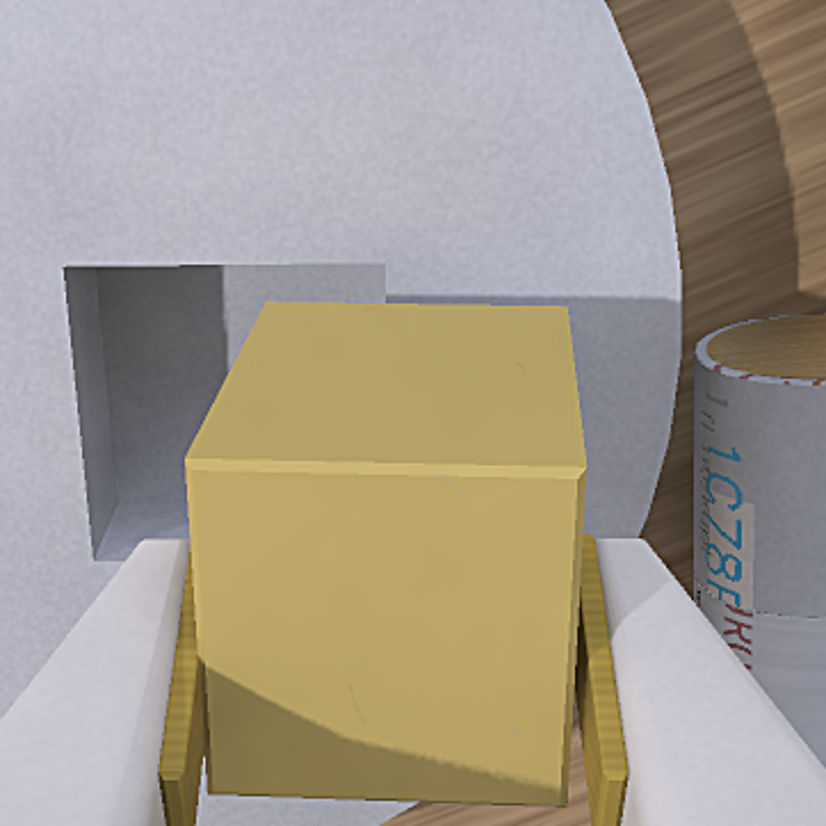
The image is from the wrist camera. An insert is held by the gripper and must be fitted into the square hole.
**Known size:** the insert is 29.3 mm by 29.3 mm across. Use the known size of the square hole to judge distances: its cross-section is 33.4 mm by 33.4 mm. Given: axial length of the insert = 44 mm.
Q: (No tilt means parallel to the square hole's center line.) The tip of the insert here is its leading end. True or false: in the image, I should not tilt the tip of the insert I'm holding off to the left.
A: False

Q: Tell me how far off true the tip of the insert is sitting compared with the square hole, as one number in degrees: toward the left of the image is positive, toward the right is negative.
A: -4°

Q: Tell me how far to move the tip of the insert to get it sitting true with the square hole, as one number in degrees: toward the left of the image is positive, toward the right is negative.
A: 4°

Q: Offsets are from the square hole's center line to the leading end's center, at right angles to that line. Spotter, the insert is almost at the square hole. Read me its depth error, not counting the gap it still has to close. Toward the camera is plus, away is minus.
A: +3.6 mm

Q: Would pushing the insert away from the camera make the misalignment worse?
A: No

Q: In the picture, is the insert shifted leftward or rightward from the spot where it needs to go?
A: It's shifted rightward.

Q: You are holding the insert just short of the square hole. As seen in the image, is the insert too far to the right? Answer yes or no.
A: Yes
